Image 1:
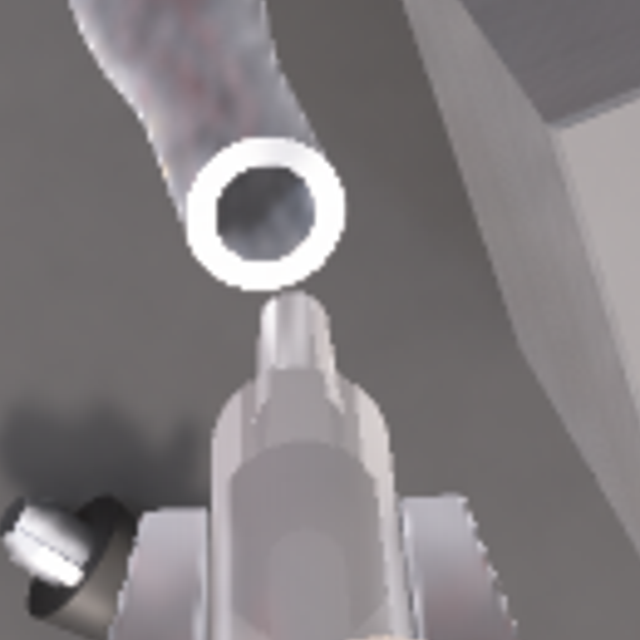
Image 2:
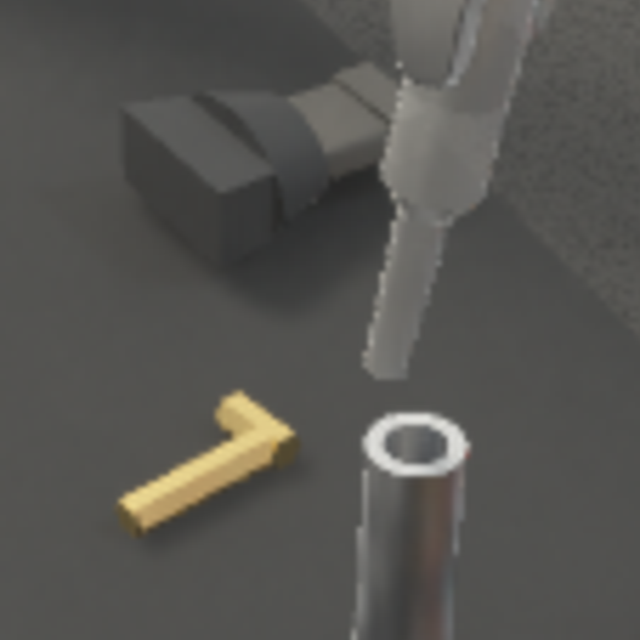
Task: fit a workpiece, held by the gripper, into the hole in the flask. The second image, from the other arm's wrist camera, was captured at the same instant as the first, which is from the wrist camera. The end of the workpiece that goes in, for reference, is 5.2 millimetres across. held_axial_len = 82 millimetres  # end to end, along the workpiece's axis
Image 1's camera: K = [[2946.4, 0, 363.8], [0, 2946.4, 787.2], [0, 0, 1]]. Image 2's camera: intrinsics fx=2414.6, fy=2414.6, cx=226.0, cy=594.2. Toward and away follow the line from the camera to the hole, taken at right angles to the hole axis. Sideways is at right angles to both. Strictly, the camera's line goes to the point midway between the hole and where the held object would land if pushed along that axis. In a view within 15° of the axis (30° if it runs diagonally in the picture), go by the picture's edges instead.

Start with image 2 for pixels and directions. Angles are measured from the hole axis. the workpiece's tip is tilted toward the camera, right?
yes
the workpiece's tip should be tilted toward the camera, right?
no
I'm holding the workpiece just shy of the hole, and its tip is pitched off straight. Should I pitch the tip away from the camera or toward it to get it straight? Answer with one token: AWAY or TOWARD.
AWAY
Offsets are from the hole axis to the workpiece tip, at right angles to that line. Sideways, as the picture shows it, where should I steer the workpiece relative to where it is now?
Further right
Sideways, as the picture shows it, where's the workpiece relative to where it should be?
Too far left
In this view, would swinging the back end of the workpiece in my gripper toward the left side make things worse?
No
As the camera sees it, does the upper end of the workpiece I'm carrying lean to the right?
Yes
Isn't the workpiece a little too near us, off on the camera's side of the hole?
No
